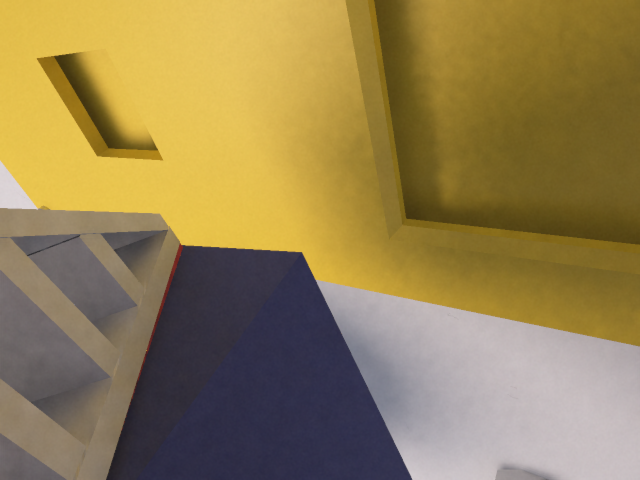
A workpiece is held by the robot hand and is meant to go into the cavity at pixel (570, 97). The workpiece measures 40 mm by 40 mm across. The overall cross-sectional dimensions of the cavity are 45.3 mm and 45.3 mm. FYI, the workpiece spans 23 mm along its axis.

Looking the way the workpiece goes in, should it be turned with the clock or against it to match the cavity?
With it
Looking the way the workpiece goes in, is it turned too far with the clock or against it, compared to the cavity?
Against it
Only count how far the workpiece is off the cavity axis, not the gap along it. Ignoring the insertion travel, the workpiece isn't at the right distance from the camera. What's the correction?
Bring it closer to the camera.
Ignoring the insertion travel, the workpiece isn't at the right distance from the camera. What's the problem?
It's too far from the camera.
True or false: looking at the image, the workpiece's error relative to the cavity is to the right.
False
